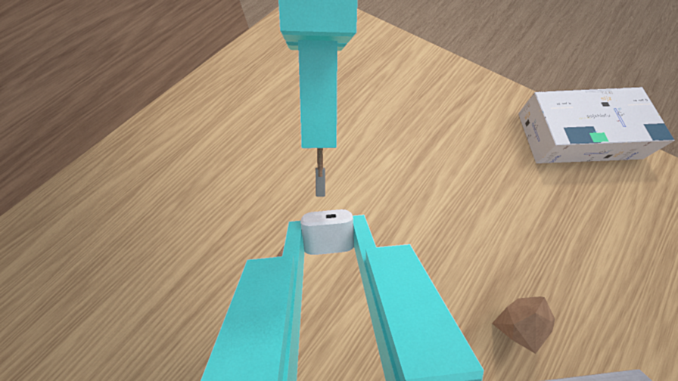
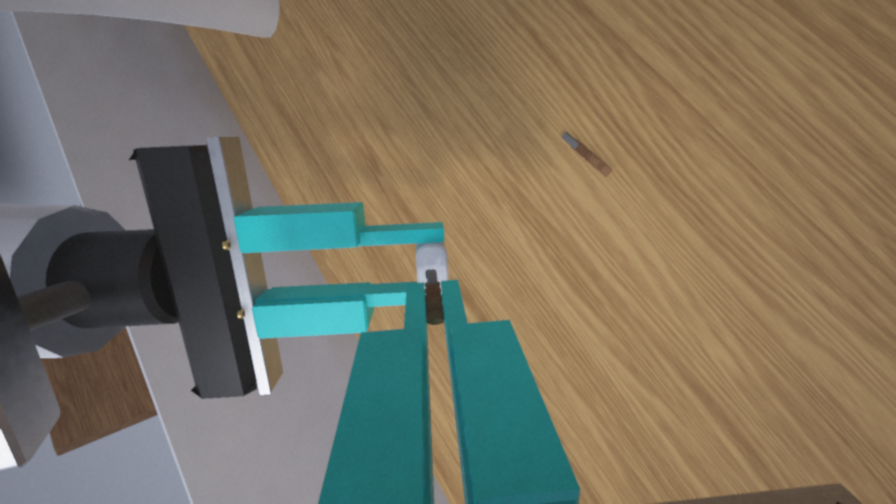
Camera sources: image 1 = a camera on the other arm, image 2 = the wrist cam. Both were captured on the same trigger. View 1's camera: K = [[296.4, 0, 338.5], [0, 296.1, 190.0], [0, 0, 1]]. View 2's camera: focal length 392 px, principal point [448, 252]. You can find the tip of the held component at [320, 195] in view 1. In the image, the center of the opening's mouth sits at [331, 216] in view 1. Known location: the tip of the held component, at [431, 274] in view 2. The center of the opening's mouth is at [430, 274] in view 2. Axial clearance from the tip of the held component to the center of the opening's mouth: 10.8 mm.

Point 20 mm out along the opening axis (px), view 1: [327, 175]
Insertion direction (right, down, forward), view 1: [0.07, 0.95, 0.32]
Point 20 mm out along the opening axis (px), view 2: [432, 290]
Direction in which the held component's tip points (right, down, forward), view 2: [-0.07, -0.36, 0.93]
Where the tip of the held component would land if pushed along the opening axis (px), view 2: [430, 266]
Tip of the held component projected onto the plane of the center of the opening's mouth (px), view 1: [322, 216]
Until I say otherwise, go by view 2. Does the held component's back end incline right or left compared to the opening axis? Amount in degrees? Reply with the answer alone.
Left, 0.7°
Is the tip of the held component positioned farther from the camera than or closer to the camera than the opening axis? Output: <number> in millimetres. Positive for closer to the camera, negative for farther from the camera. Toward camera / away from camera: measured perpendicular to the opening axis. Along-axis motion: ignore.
4
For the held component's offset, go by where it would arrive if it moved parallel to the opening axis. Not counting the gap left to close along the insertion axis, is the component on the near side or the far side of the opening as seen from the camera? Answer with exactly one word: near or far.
near
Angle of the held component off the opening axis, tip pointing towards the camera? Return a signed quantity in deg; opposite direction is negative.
4.2
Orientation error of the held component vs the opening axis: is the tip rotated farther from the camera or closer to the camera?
Closer
